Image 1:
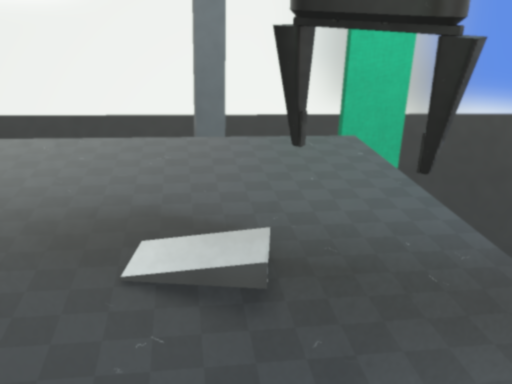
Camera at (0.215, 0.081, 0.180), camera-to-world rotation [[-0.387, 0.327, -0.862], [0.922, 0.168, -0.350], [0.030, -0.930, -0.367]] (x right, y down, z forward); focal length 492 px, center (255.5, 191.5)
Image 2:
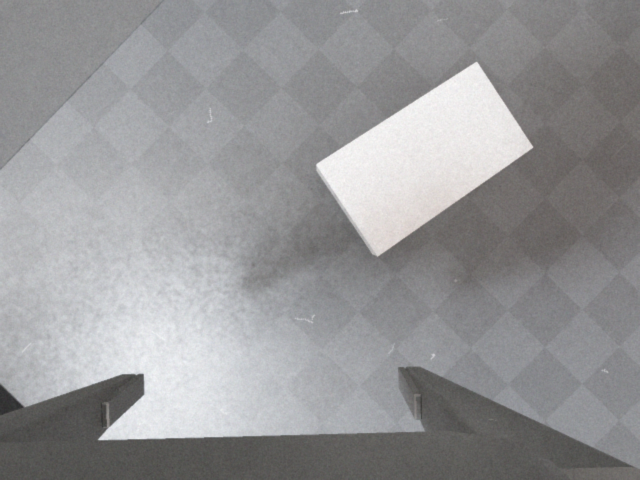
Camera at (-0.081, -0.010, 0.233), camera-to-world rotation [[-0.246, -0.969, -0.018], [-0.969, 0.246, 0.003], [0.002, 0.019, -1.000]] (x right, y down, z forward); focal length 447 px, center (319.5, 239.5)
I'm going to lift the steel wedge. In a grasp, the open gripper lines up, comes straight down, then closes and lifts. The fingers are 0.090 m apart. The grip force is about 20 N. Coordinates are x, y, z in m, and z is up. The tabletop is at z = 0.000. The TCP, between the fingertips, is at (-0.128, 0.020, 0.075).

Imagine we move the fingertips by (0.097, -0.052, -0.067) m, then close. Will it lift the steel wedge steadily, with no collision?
No.

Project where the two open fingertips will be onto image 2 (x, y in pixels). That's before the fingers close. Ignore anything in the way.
(248, 125) and (428, 121)

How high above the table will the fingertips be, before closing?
0.008 m
